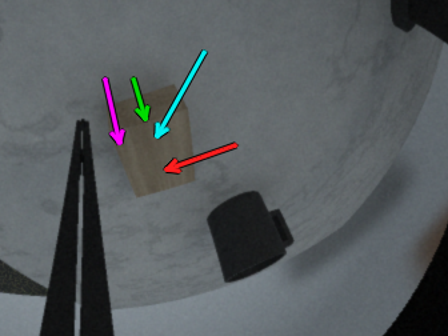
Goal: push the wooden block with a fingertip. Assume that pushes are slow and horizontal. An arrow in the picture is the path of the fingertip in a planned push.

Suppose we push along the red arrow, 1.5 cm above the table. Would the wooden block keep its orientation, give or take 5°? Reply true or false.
false
